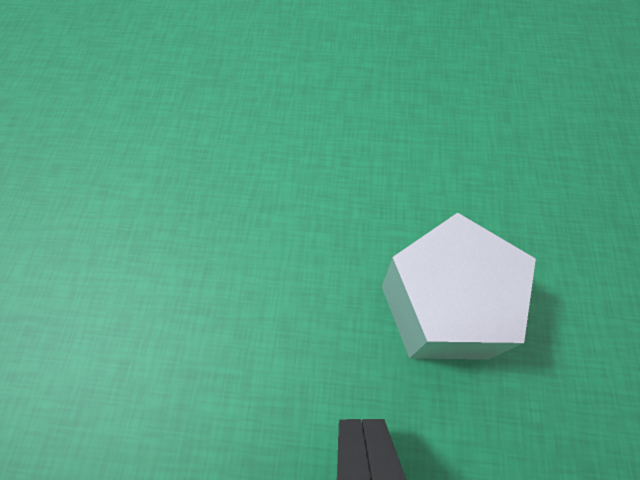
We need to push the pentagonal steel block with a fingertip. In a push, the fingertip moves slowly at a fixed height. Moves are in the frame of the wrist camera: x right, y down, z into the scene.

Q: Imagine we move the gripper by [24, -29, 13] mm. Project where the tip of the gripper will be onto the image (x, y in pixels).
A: [433, 324]

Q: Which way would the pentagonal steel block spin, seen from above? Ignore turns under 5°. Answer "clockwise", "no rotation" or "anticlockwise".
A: no rotation
